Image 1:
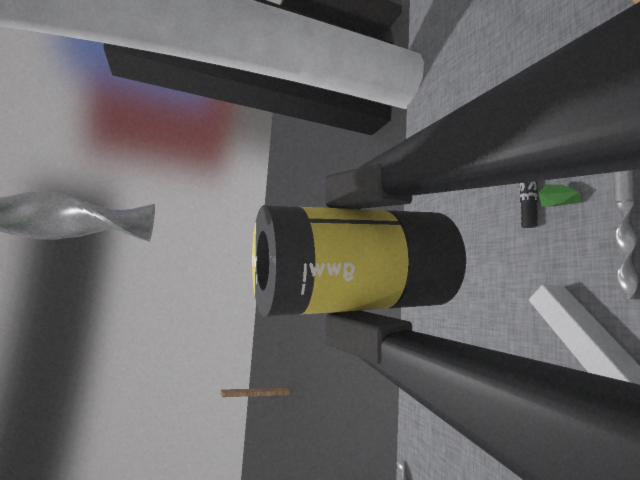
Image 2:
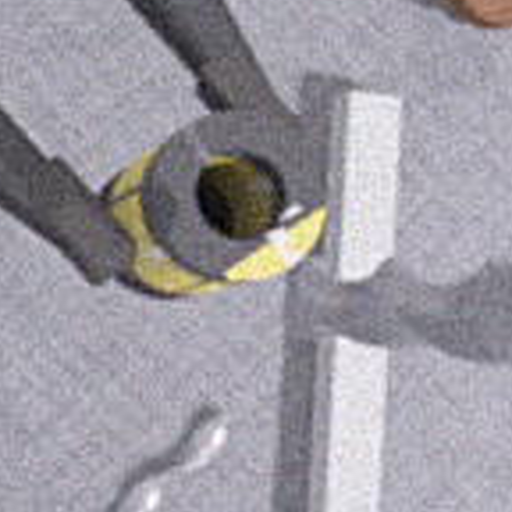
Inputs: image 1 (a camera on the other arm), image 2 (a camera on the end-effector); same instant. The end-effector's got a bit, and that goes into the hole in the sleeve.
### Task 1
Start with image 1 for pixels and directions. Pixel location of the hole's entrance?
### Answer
[262, 260]

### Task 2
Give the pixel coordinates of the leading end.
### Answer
[152, 222]

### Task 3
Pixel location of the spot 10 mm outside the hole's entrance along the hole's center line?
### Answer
[212, 261]

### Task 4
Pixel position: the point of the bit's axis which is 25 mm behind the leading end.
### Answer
[15, 213]

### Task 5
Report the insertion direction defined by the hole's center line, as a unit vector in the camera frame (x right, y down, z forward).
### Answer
[0.93, 0.01, 0.36]

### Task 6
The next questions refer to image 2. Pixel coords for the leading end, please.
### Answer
[304, 296]

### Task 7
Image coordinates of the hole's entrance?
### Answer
[241, 195]

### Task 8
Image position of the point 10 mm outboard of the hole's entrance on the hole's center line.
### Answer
[264, 185]

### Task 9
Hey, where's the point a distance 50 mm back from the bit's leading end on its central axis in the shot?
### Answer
[484, 308]

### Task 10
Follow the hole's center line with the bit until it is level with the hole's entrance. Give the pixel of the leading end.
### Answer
[252, 306]

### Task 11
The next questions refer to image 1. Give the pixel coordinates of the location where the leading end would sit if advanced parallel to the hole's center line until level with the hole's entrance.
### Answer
[251, 224]

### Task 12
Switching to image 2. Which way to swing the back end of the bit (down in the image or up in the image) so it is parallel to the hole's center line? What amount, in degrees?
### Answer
up, 5°

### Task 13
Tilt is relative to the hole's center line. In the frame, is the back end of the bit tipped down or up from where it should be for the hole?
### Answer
down

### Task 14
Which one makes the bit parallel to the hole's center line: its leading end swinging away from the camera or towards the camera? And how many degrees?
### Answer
towards, 2°

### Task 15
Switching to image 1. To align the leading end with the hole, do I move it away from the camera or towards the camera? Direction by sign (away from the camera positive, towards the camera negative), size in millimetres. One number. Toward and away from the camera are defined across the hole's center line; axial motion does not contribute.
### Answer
-13

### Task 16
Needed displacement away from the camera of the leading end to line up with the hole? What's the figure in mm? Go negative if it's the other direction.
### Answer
-13
